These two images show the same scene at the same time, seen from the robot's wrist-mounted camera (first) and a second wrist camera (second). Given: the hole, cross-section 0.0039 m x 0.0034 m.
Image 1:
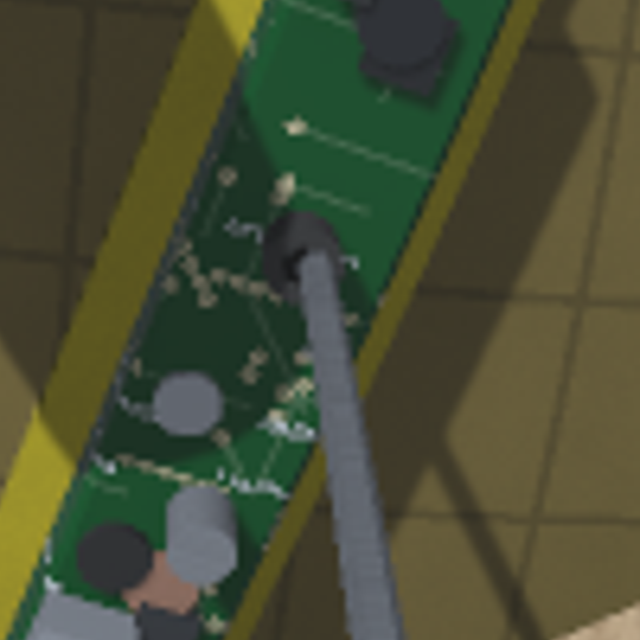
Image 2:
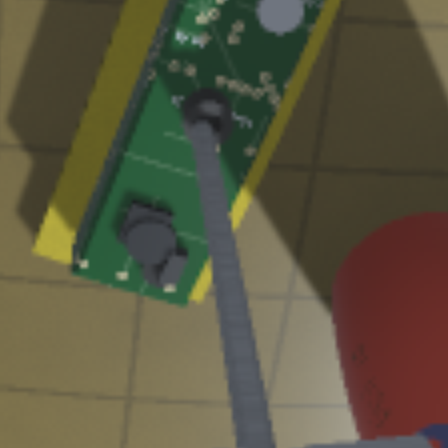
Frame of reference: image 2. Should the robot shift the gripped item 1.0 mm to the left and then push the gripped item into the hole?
Not yet. That move goes the wrong way. Swing the gripped item's rear end 2° away from the viewer, pivoting on its tip. Twist it 21° clockwise, as seen from its rear end. Move the gripped item 1.0 mm to the right. Then guide it straight in.
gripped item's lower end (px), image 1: [316, 266]
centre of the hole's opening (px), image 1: [304, 267]
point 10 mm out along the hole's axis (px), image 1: [314, 313]
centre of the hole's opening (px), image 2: [208, 125]
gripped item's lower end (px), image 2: [201, 130]
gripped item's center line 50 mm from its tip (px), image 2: [239, 349]
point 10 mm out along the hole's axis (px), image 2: [213, 159]
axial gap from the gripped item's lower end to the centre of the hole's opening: 0.9 mm
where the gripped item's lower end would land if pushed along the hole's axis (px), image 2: [201, 127]
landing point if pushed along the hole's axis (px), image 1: [315, 263]
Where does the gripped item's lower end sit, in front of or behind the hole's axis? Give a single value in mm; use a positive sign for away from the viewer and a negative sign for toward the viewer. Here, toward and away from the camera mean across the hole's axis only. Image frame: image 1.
-0.2
